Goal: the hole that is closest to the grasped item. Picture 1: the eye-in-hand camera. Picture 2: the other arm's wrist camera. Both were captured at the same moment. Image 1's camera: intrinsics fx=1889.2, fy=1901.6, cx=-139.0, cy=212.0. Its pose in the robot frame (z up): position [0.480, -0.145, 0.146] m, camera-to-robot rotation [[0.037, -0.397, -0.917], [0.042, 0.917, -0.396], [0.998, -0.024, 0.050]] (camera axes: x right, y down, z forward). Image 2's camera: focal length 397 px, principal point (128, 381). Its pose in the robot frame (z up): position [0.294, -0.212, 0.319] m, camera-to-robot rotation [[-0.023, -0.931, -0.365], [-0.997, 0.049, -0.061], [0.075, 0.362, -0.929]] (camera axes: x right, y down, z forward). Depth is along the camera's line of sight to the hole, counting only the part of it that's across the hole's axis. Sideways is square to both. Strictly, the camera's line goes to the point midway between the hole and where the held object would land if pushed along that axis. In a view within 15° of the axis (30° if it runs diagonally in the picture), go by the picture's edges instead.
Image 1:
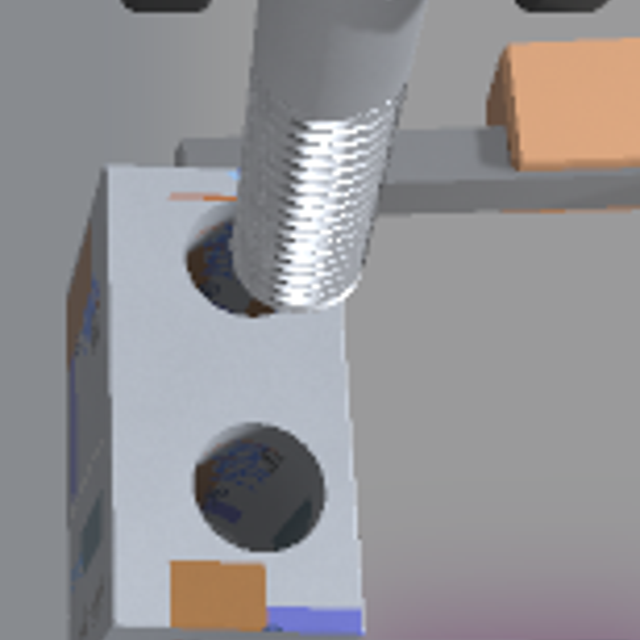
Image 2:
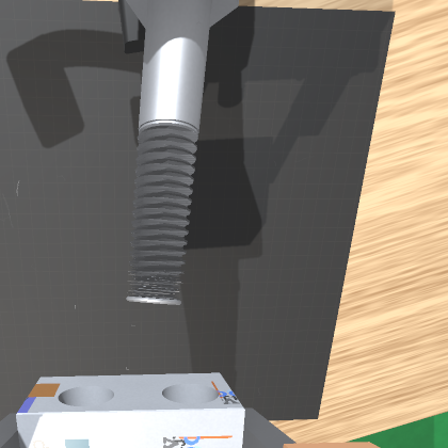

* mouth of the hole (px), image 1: (247, 257)
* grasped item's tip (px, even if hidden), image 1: (296, 256)
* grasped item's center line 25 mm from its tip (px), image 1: (315, 147)
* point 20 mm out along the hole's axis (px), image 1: (278, 197)
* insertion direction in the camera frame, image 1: [0.00, 0.40, 0.92]
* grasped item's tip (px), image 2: (153, 302)
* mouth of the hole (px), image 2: (190, 393)
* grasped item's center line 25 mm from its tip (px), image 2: (161, 207)
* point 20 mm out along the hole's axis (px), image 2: (191, 328)
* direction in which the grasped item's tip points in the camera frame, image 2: [-0.07, 0.97, 0.21]
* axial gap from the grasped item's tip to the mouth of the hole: 2.7 cm
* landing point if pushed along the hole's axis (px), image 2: (153, 394)
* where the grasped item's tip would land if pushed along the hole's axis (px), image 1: (252, 334)
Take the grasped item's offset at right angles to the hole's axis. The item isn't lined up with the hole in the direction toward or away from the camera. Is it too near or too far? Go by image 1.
Too near
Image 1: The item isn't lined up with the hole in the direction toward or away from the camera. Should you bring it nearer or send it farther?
Farther
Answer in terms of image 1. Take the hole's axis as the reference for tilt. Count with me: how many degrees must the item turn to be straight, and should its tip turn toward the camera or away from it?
2 degrees, away from the camera.
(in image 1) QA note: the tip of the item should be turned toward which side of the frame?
Left
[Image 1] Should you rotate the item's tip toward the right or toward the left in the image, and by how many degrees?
Toward the left, 9°
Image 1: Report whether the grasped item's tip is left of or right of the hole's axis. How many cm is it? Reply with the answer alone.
0.5 cm right
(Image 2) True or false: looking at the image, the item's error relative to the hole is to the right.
False
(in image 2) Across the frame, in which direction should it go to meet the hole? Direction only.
right
